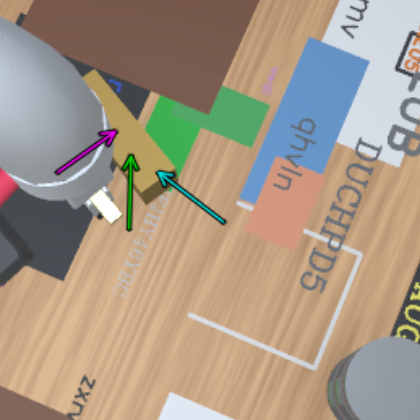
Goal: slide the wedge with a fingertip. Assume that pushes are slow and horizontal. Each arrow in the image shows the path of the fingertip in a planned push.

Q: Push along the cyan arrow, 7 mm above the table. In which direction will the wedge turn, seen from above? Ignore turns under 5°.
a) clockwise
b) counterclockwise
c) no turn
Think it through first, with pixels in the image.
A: The push goes from (223, 222) to (158, 172).
In the image, it goes mostly left.
The center of mass is at (130, 148).
The push's line passes through the center of mass.
Pushing left, through the center of mass, slides it with almost no turn.
Answer: c
